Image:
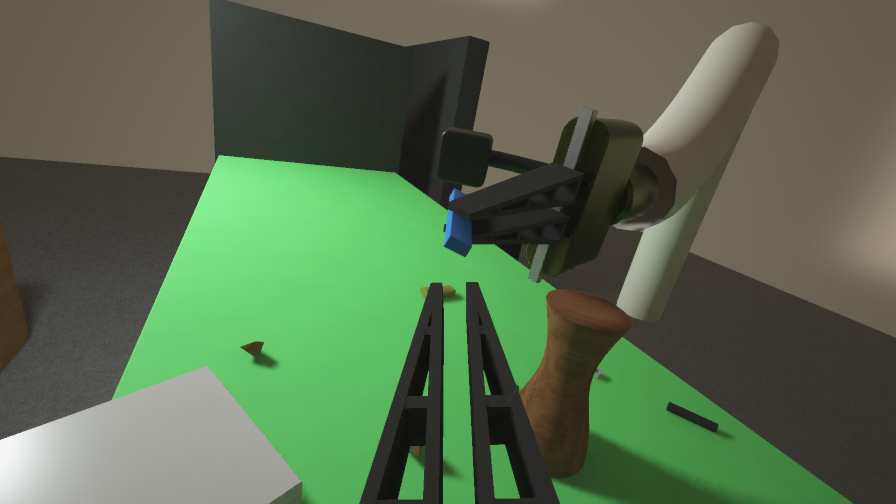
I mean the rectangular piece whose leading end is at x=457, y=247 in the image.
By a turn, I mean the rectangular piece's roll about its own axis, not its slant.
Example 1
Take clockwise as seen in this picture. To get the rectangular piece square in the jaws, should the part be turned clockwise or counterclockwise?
counterclockwise
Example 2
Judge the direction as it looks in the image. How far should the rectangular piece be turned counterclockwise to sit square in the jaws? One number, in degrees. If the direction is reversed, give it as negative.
18
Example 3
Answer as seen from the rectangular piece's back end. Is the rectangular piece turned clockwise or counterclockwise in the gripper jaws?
counterclockwise
